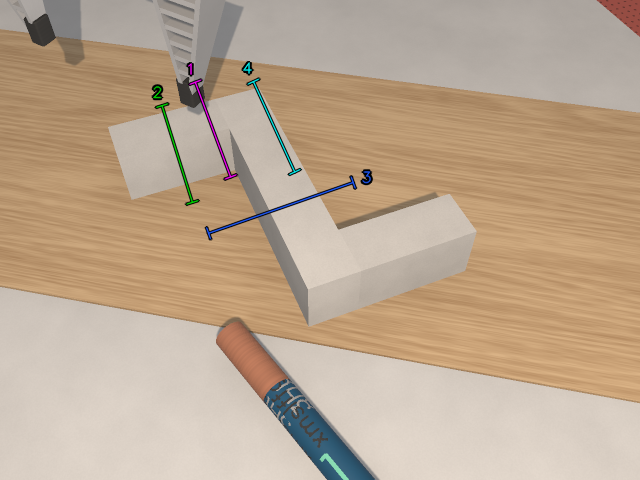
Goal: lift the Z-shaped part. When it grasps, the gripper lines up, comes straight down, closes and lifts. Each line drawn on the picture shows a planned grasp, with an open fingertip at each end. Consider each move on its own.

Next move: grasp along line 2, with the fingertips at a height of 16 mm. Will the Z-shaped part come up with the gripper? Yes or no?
Yes

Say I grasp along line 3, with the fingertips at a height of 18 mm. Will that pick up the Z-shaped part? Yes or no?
Yes

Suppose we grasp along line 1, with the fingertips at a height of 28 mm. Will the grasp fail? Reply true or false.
false
